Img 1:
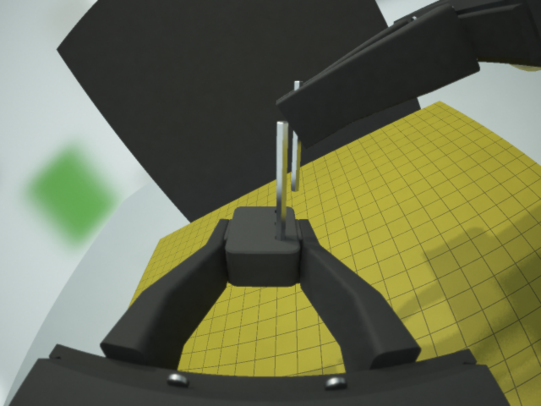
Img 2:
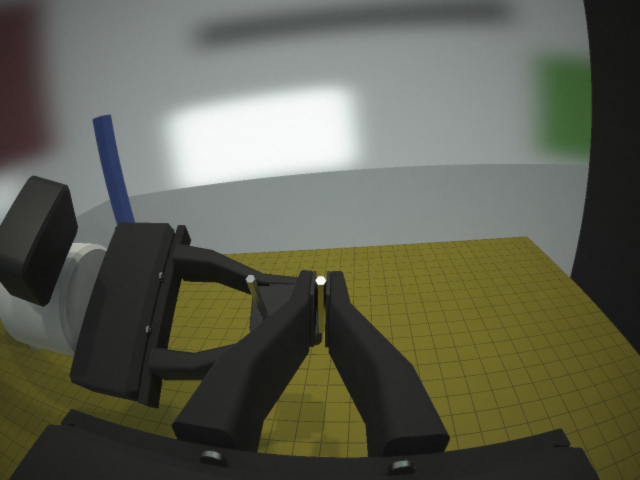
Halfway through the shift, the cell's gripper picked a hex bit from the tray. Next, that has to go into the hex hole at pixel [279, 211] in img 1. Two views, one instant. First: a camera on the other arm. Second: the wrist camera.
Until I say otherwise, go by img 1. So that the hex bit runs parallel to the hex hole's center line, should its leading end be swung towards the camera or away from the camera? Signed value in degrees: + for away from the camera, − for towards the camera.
0

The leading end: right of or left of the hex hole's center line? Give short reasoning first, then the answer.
Leading end at (294,190), hex hole at (279,211)
Gap along the axis ≈ 8.2 mm
Pushed straight in, it lands at (294,205)
Its miss has a component of 15.0 px right
Scale that way ≈ 2.1 px/mm
Offset = 15.0 / 2.1 = 7.1 mm
Final answer: right

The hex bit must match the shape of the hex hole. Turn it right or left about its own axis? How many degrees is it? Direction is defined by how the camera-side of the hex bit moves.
Can't tell exactly from this view: probably between 20° left and 9° right. A closer look or another angle would help.

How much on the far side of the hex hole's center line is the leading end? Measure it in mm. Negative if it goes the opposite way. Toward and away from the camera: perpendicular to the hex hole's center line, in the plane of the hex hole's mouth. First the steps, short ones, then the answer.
Img 1: leading end at (294,190), hex hole at (279,211)
Img 2: leading end at (321,329), hex hole at (309,321)
Let g be the gap along the axis, d the offset away from img 1's camera, and s the offset to the right in img 1
s ≈ 7.1 mm
In img 1 it looks 10.1 mm out along the axis: 0.88 g + 0.47 d - 0.01 s = 10.1
In img 2 it looks 5.0 mm across the axis (right is positive): 0.98 d - 0.17 s = 5.0
Solving: g = 8.2 mm, d = 6.3 mm
Final answer: 6.3
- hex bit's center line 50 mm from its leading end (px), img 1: (298,82)
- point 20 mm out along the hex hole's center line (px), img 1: (279,171)
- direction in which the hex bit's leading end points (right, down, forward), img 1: [-0.01, 0.90, 0.44]
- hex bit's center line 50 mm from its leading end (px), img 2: (320,281)
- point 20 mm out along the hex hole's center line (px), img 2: (308,305)
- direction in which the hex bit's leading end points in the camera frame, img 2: [0.01, 0.58, 0.81]
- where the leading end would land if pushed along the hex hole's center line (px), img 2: (321,335)
